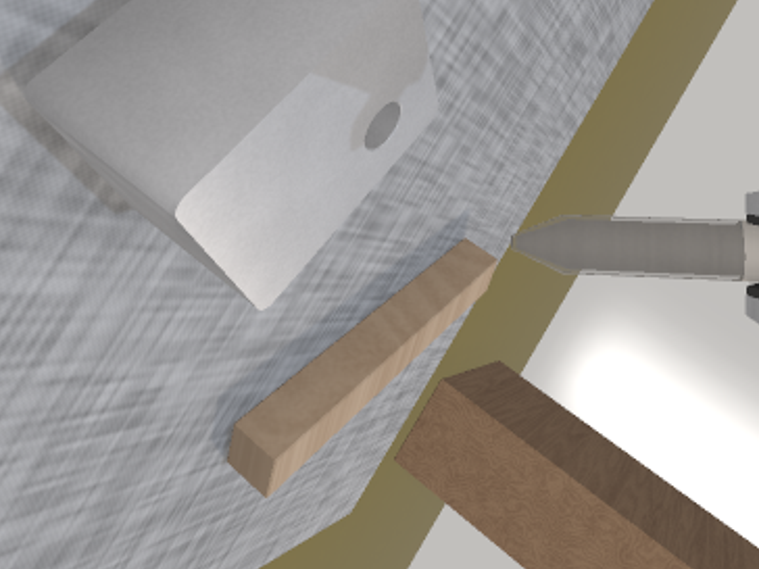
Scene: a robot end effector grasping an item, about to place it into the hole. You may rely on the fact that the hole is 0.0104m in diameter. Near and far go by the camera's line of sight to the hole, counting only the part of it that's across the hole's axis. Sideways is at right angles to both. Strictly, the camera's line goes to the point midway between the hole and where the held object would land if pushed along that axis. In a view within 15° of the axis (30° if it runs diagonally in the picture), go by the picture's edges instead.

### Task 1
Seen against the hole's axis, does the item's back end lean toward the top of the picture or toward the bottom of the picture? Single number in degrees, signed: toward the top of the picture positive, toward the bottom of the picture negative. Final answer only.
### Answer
30
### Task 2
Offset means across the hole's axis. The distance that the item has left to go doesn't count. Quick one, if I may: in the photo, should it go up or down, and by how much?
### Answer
Up, 5 mm
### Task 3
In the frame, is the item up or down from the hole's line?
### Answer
It's down from the line in the frame.
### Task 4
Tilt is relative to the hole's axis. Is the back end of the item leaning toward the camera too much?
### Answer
No
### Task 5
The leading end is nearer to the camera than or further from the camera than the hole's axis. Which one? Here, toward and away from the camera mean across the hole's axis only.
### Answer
nearer
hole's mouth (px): (384, 126)
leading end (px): (511, 241)
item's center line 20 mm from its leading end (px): (630, 246)
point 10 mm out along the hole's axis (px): (425, 152)
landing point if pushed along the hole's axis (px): (365, 147)
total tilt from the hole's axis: 30°
